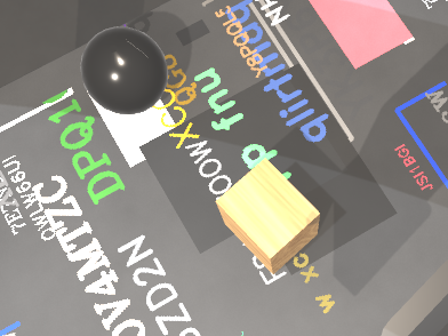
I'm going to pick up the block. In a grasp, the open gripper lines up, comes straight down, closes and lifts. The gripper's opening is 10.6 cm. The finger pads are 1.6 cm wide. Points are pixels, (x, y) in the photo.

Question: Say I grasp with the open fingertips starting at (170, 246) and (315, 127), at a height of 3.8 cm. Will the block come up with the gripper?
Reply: Yes.
